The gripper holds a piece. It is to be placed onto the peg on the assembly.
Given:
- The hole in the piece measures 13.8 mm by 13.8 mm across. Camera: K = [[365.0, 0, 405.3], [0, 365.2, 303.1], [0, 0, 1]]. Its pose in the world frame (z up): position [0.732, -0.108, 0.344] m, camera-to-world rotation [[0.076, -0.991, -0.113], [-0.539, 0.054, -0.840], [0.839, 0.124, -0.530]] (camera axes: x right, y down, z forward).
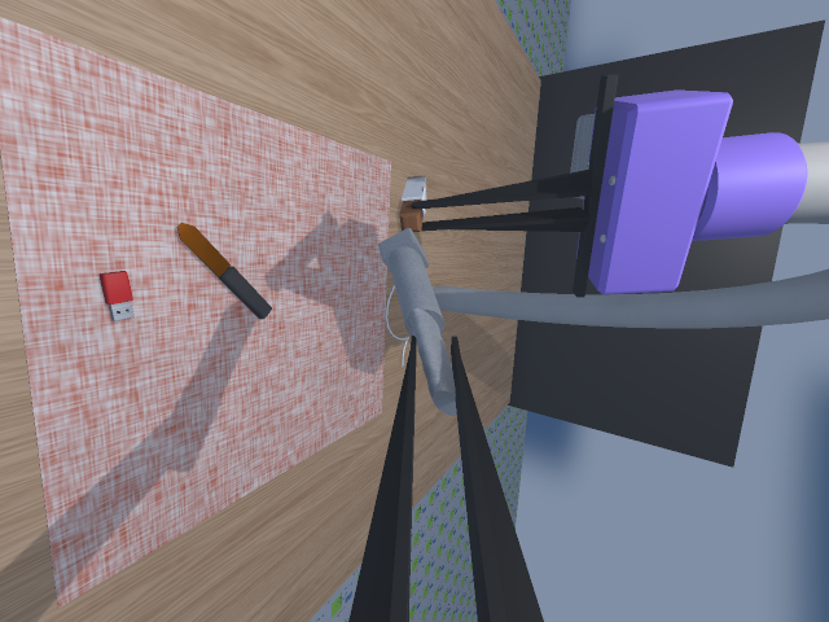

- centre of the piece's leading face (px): (401, 247)
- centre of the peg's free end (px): (410, 223)
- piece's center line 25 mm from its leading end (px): (410, 276)
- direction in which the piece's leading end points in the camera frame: [-0.20, -0.72, 0.67]
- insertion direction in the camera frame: [0.07, -0.52, 0.85]
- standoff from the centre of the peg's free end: 30.2 mm
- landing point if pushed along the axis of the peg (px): (405, 229)
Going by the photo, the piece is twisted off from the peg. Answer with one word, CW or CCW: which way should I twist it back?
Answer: CW
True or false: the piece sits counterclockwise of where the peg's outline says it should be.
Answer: True.
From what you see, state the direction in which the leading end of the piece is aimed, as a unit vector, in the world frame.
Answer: [0.62, -0.49, -0.61]
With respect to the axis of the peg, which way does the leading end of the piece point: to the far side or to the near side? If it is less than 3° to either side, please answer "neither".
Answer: near side
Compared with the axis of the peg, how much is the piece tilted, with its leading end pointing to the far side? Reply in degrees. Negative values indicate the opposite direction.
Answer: -13
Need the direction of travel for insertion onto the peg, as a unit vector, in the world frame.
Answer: [0.43, -0.78, -0.45]
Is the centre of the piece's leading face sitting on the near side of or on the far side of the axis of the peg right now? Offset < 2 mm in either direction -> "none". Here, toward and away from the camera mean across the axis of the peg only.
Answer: far side
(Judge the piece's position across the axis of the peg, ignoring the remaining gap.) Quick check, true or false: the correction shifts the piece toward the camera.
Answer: True
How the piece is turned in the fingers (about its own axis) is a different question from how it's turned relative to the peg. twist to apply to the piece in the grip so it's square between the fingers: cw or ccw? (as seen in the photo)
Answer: cw
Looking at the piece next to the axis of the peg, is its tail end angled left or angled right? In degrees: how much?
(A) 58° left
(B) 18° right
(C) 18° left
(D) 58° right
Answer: B
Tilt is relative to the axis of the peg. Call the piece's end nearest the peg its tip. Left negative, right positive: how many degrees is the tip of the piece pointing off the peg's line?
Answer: -18°
